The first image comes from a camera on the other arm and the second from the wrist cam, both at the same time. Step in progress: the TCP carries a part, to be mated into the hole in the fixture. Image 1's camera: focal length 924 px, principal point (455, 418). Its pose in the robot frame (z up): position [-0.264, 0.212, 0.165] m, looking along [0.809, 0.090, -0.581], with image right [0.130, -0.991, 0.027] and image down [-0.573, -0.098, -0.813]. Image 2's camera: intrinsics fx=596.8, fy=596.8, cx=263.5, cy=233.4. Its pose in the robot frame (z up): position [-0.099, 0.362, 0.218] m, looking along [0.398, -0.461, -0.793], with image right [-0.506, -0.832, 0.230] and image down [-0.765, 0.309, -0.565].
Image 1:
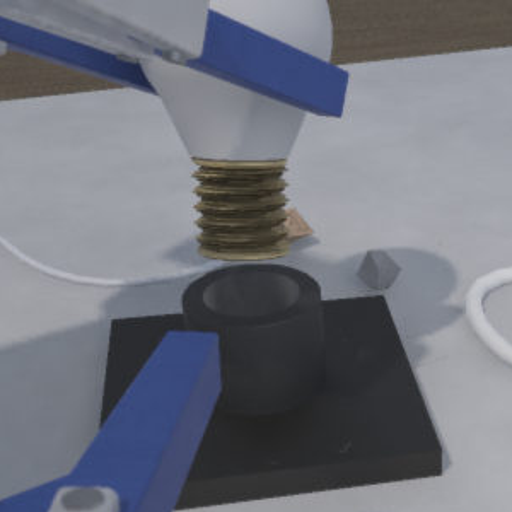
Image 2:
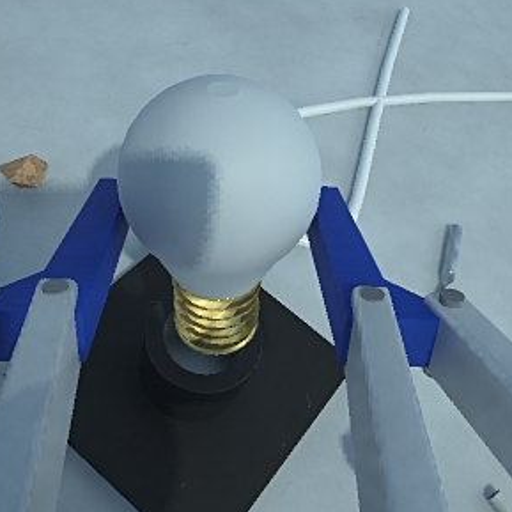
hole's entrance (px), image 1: (251, 293)
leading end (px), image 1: (244, 253)
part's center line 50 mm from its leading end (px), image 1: (235, 58)
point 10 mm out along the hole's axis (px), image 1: (248, 261)
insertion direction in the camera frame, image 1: [-0.03, 0.81, 0.58]
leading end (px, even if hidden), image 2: (216, 322)
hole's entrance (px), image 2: (205, 334)
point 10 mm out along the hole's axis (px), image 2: (210, 321)
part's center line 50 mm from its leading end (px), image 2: (220, 198)
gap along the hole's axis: 13.8 mm
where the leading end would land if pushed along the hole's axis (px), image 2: (209, 341)
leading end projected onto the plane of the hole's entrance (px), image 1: (249, 297)
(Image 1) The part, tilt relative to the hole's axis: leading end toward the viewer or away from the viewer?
toward
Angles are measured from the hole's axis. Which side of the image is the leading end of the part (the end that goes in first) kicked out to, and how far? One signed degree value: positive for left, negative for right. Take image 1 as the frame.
4°
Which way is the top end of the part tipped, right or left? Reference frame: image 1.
It's tipped right.
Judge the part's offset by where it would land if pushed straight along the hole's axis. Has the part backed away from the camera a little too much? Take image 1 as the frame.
No
